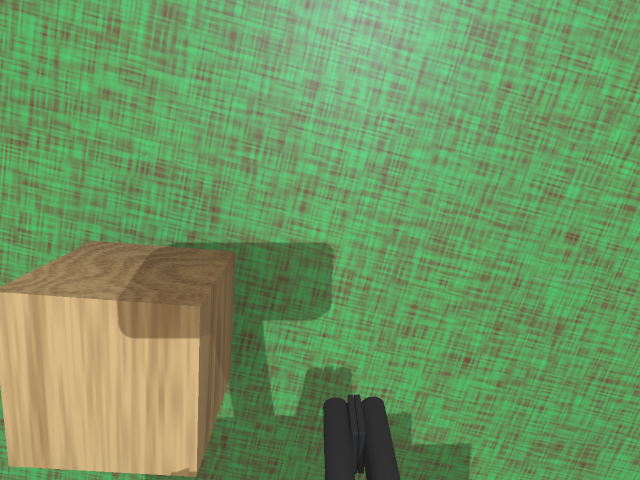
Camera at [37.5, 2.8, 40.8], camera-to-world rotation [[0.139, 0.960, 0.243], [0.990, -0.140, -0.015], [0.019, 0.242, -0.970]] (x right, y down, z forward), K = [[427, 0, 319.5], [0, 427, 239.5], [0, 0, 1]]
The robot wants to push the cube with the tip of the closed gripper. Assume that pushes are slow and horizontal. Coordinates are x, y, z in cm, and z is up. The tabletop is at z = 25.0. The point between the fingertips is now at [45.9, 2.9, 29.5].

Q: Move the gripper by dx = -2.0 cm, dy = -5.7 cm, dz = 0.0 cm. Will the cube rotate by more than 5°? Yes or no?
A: No
